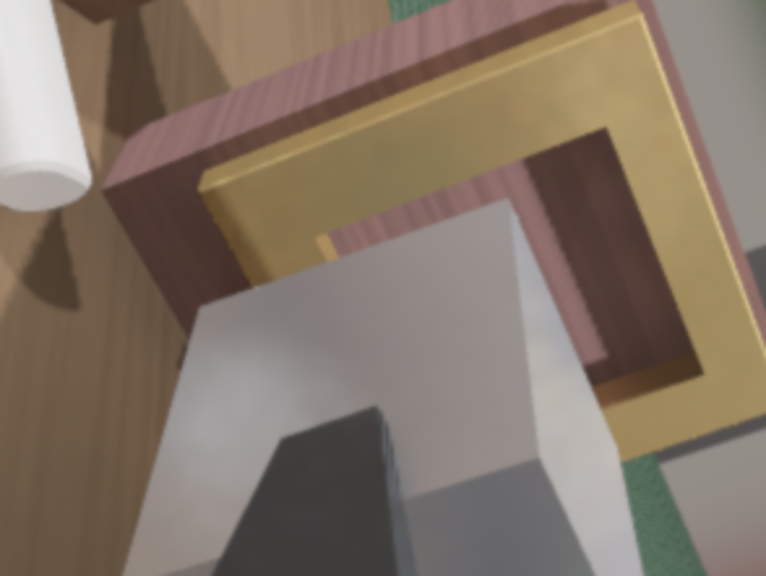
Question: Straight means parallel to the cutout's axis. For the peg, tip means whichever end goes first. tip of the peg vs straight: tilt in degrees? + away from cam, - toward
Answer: -3°
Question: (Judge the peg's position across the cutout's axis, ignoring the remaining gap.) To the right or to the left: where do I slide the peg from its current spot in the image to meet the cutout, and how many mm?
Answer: To the right, 15 mm
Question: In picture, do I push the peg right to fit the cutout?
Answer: Yes
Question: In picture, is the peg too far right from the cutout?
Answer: No
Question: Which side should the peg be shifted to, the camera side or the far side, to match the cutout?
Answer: The far side, 6 mm.
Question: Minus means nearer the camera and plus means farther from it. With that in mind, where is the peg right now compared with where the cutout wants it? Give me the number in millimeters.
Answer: -6 mm
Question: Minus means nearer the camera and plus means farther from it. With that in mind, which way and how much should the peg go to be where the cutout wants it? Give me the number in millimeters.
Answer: +6 mm
